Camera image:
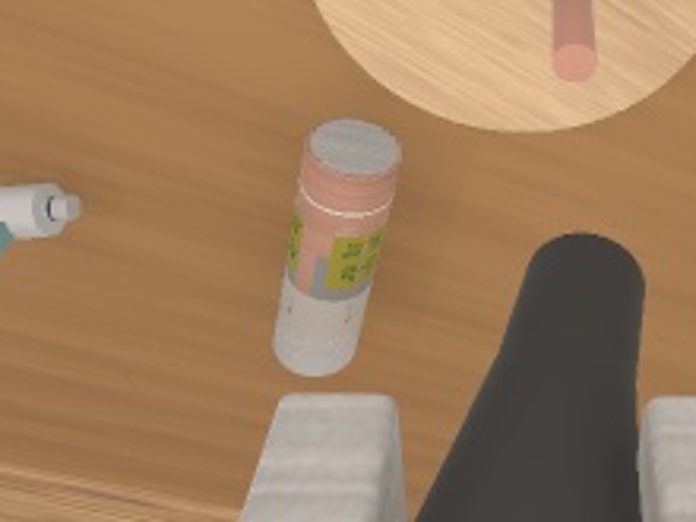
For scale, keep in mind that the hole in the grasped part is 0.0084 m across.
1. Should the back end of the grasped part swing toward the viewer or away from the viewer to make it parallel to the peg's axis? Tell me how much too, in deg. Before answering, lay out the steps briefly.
If it were straight, the grasped part would be seen about 47° from end-on
It's seen about 34° from end-on
Its back end leans 47 - 34 = 13° toward the viewer, so its leading end points away from the viewer
Final answer: 13° away
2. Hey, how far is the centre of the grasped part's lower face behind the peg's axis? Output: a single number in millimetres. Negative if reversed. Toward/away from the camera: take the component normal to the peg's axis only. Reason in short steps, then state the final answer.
Leading end at (585, 284), peg at (574, 63)
Gap along the axis ≈ 46.9 mm
Pushed straight on, it lands at (576, 81)
Its miss has a component of 17.6 px away from the viewer
Scale that way ≈ 4.97 px/mm
Offset = 17.6 / 4.97 = 3.5 mm
Final answer: 3.5
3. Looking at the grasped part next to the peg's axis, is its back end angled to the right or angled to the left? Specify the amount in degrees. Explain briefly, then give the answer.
Leading end at (585, 284)
30 mm back along its center line: (547, 458)
If it were straight, that would be at (594, 507)
The difference has a component of 43.8 px to the left
At about 10.25 px/mm, that's 43.8 / 10.25 = 4.3 mm
Its back end leans asin(4.3 / 30) = 8° that way, so its leading end points to the right
Final answer: 8° left
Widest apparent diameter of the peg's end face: 46 px
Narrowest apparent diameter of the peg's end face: 39 px
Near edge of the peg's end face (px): (573, 43)
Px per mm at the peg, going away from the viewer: 5.0
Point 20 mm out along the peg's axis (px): (577, 135)
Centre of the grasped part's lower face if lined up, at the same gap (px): (582, 264)
